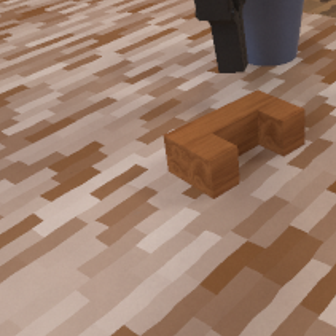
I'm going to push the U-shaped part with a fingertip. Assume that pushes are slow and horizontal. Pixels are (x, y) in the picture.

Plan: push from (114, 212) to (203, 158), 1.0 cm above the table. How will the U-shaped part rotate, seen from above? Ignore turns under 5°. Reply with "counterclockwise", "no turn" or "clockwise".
no turn
